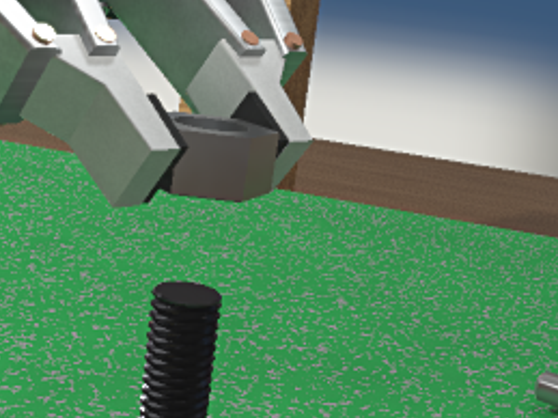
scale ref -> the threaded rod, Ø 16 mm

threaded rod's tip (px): (187, 291)
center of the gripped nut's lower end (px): (202, 186)
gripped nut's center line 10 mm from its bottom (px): (209, 140)
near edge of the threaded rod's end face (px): (186, 301)
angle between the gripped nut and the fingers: 54°
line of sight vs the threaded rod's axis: 72°
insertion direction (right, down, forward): [-0.11, 0.96, 0.25]
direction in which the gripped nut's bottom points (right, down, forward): [-0.13, 0.96, 0.24]
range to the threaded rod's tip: 24.8 cm
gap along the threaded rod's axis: 23.6 mm
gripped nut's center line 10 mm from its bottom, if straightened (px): (208, 140)
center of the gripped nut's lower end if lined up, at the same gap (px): (199, 187)
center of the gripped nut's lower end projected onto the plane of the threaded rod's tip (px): (190, 289)
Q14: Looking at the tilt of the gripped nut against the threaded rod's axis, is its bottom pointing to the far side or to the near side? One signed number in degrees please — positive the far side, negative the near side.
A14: -1
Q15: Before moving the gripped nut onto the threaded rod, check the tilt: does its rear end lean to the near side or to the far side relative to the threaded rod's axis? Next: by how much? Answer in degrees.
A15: far side, 1°
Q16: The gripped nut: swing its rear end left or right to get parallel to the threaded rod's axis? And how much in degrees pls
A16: left, 1°
